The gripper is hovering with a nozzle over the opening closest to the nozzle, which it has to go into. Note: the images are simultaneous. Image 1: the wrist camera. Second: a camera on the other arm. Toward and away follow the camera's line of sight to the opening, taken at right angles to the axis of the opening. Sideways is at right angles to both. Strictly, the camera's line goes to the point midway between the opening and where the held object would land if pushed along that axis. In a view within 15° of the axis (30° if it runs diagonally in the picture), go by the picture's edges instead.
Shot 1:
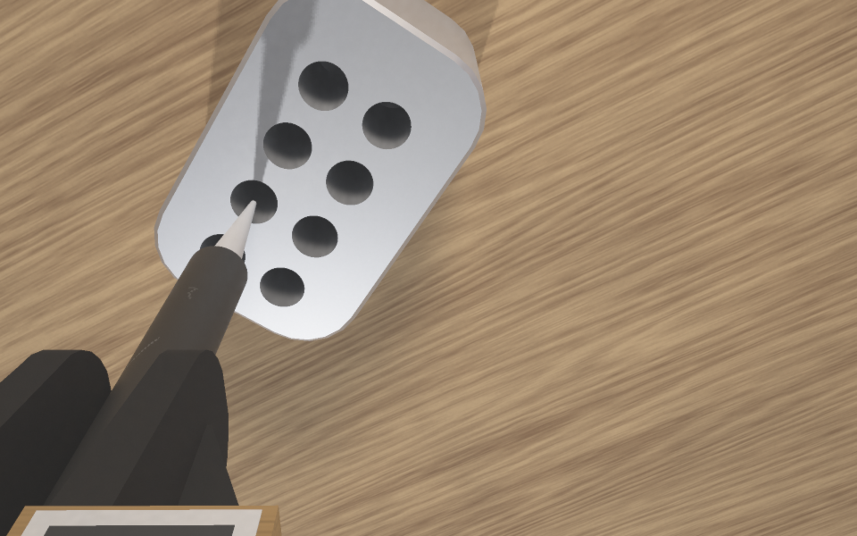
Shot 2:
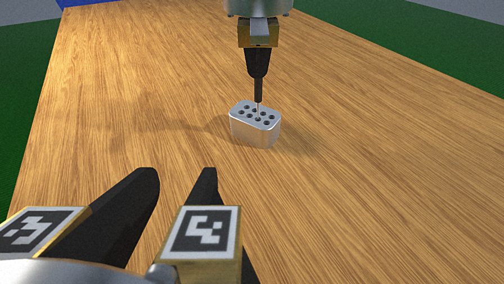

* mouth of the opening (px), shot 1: (254, 202)
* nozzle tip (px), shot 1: (253, 203)
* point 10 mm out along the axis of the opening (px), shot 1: (242, 224)
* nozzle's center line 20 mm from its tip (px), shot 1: (229, 250)
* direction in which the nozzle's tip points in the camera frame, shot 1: [-0.01, -0.44, 0.90]
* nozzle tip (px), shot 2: (257, 118)
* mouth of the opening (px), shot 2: (257, 119)
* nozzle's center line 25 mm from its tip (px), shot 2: (258, 102)
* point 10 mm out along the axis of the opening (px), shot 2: (258, 112)
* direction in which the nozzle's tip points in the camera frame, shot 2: [0.01, 0.66, 0.75]
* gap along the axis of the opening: 0.6 mm
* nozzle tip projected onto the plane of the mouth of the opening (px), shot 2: (257, 119)
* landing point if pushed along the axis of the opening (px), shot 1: (254, 202)
